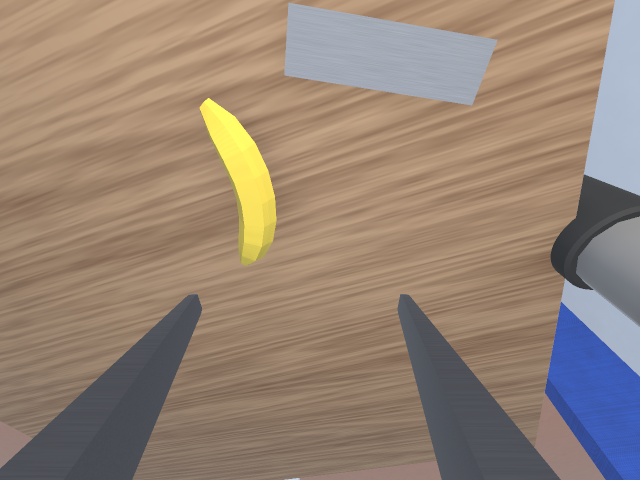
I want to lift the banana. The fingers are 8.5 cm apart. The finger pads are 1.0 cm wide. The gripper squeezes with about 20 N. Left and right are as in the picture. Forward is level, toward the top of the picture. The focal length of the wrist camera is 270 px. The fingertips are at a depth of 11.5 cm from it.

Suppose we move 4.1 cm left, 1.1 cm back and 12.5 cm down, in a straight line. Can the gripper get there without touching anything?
Yes.

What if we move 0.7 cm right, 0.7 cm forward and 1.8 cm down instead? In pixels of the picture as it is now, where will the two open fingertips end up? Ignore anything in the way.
(226, 263) and (406, 263)

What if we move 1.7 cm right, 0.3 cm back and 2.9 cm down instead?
(253, 266) and (416, 266)
